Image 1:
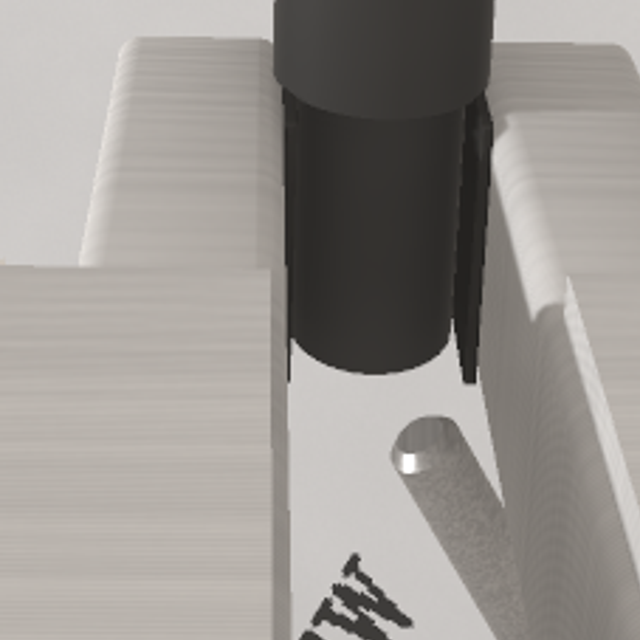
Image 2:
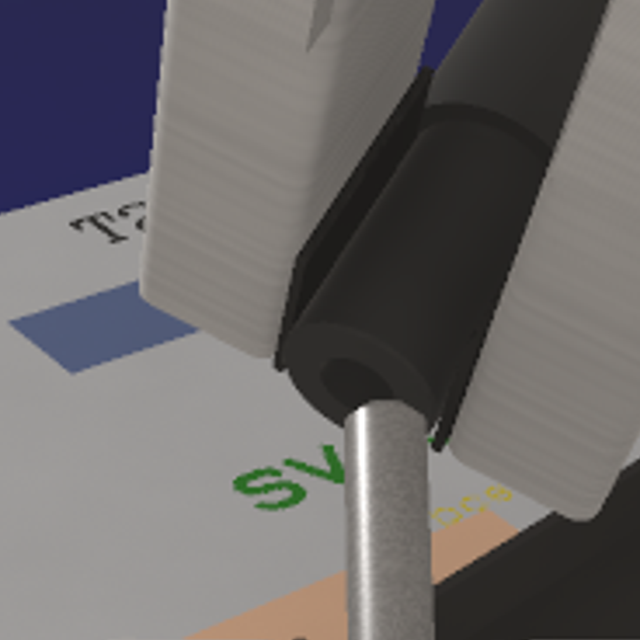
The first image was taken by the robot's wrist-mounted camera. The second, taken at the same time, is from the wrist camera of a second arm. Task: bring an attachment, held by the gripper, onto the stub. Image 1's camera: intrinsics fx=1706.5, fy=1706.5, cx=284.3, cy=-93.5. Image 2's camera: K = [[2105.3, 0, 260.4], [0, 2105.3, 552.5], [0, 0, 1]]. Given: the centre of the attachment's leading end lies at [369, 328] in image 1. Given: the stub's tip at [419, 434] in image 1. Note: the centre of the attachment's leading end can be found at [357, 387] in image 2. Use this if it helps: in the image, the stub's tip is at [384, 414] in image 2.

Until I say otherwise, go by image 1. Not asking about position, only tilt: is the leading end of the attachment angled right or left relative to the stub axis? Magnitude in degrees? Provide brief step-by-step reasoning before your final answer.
Leading end at [369, 328]
20 mm back along its center line: [379, 102]
If it were straight, that would be at [254, 129]
The difference has a component of 121.4 px right
At about 13.25 px/mm, that's 121.4 / 13.25 = 9.2 mm
Its rear end leans asin(9.2 / 20) = 27° that way, so its leading end points left
Final answer: Left, 27°
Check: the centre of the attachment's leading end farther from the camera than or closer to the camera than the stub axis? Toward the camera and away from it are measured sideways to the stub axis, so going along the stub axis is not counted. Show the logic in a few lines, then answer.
Image 1: leading end at [369, 328], stub at [419, 434]
Image 2: leading end at [357, 387], stub at [384, 414]
Let g be the gap along the axis, d the offset away from image 1's camera, and s the offset to the right in image 1
s ≈ 0.8 mm
In image 1 it looks 8.9 mm out along the axis: 0.81 g + 0.59 d = 8.9
In image 2 it looks 2.0 mm out along the axis: 0.86 g - 0.47 d - 0.21 s = 2.0
Solving: g = 6.2 mm, d = 6.6 mm
Final answer: Farther
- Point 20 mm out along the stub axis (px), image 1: [303, 235]
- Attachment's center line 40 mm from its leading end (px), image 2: [571, 43]
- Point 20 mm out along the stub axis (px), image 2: [378, 184]
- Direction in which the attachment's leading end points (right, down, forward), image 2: [-0.47, 0.75, -0.46]
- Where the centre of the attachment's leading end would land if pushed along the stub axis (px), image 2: [358, 459]
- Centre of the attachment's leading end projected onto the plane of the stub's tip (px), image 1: [402, 386]
